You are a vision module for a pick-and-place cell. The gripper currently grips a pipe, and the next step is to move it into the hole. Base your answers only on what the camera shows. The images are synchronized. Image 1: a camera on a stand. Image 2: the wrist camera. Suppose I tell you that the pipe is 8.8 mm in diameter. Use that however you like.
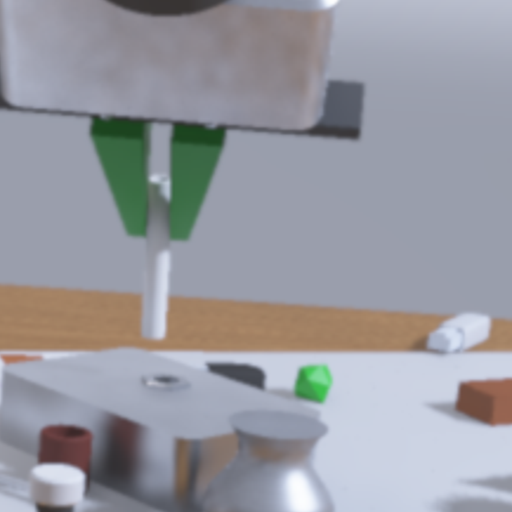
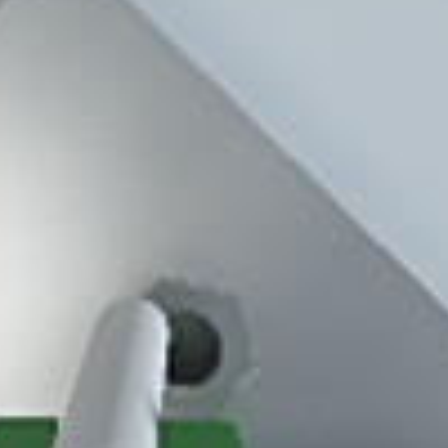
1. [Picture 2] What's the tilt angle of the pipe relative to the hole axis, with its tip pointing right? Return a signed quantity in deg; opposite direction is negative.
1

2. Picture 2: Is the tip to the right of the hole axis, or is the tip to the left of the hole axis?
Left

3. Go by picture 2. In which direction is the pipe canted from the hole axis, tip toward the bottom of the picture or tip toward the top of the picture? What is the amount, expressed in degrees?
Up, 7°

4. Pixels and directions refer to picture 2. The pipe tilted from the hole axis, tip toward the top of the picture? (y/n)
Yes

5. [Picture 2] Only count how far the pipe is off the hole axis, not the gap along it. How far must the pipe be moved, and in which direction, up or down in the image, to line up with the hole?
4.0 mm down

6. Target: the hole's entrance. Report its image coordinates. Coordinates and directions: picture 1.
(166, 379)

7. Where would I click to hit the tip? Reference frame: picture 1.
(152, 334)

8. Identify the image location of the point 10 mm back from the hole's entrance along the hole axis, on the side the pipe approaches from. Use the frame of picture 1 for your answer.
(168, 353)

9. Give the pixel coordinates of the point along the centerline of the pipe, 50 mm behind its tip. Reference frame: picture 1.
(160, 204)

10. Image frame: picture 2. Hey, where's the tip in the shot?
(130, 333)

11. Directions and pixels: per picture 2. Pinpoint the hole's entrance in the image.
(184, 350)

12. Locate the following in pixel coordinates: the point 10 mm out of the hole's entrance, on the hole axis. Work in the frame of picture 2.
(186, 360)

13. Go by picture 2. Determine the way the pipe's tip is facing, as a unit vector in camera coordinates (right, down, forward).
[-0.02, -0.03, 1.00]

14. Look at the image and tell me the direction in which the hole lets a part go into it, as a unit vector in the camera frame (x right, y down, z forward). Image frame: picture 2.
[-0.05, 0.10, 0.99]

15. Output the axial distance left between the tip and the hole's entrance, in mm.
15.7 mm

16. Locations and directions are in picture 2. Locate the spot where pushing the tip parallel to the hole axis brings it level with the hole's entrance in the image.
(133, 320)

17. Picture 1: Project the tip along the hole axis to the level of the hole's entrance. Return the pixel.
(149, 375)
